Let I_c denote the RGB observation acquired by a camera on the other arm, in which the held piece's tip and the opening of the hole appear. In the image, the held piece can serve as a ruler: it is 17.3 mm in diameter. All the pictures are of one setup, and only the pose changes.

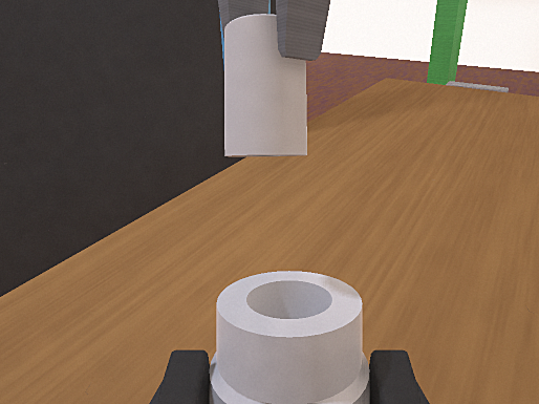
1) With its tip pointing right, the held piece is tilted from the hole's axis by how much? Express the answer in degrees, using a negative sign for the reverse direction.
1
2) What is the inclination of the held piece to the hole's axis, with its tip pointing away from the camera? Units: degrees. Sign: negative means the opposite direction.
-5
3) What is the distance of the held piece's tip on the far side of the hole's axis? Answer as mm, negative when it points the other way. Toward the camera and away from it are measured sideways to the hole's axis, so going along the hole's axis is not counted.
0.4
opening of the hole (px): (289, 297)
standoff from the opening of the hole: 29.9 mm

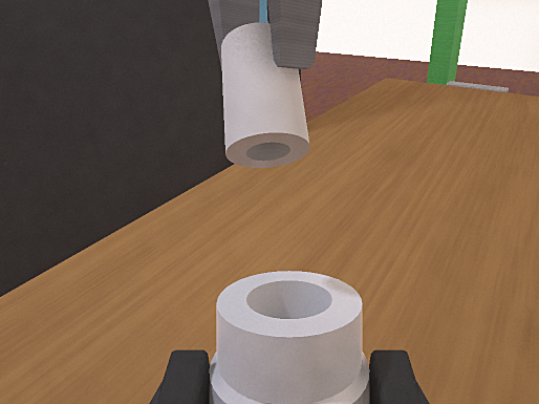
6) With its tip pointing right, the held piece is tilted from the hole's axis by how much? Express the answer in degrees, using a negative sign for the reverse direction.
6
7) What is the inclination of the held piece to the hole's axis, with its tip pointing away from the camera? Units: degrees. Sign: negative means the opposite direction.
-26
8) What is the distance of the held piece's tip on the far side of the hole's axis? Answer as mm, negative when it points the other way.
-1.6
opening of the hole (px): (289, 297)
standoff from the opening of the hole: 30.8 mm

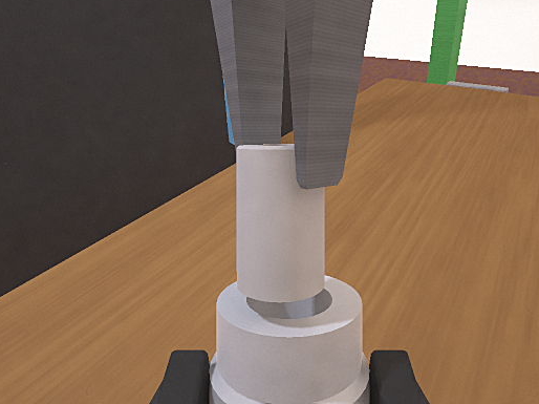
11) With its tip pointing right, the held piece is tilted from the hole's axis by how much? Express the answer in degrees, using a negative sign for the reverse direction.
0
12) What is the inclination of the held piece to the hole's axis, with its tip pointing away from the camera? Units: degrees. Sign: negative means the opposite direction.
0
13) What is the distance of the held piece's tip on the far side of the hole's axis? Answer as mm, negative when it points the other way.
-4.6
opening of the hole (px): (289, 297)
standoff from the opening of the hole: 5.1 mm

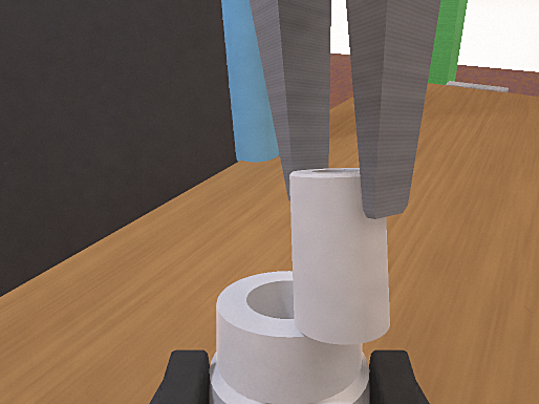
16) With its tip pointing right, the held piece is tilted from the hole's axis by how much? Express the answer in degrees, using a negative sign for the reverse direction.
2
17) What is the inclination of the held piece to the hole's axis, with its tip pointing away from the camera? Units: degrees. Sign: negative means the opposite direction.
-2
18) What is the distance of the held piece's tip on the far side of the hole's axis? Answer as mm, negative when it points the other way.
-9.5
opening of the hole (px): (289, 297)
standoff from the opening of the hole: 0.6 mm

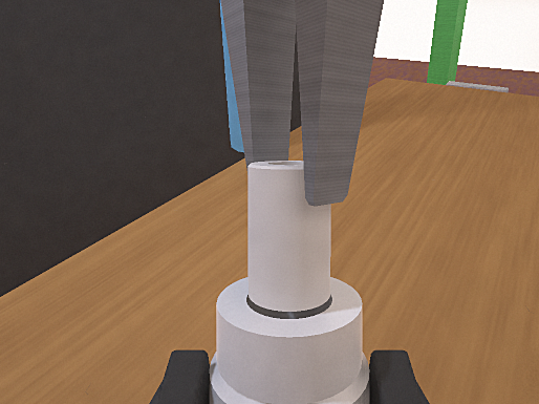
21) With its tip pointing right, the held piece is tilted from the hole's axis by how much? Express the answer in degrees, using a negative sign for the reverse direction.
0
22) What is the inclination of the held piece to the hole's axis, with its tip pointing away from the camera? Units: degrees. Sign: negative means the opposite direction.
0
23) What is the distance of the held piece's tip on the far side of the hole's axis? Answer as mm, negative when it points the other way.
0.0
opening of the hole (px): (289, 297)
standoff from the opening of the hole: 1.2 mm
